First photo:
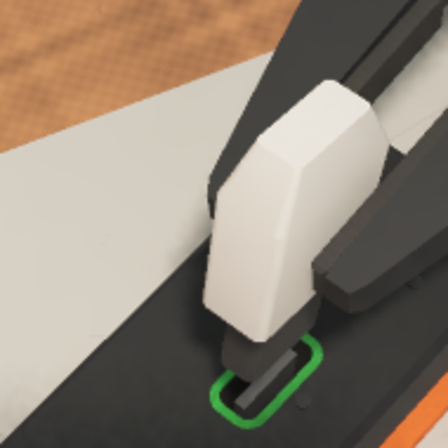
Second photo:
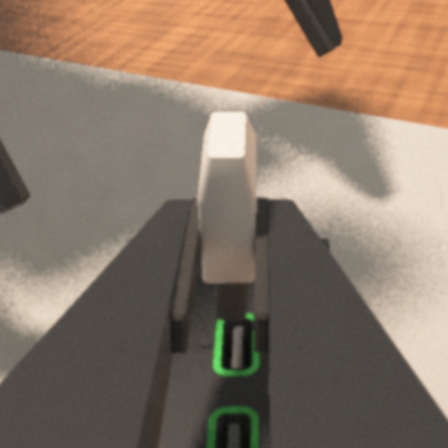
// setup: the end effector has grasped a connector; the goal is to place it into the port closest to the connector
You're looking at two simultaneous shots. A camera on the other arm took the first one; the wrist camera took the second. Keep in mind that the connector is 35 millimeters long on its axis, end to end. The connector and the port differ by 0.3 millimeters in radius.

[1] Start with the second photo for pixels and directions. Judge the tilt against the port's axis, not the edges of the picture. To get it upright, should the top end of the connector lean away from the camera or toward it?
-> away
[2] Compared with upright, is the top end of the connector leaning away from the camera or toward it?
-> toward
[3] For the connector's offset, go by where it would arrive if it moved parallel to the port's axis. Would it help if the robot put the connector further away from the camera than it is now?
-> No
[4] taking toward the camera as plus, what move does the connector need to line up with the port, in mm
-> +1.1 mm
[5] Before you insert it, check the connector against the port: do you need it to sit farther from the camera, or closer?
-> Closer
